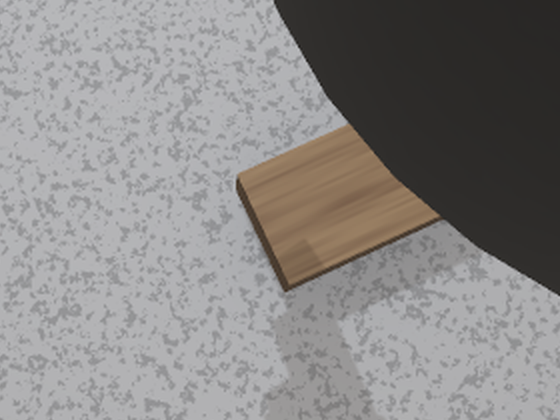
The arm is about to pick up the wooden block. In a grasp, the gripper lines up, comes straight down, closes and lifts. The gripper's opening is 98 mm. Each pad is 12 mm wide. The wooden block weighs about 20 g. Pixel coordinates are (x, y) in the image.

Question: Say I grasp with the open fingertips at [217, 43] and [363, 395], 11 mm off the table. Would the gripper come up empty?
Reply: No
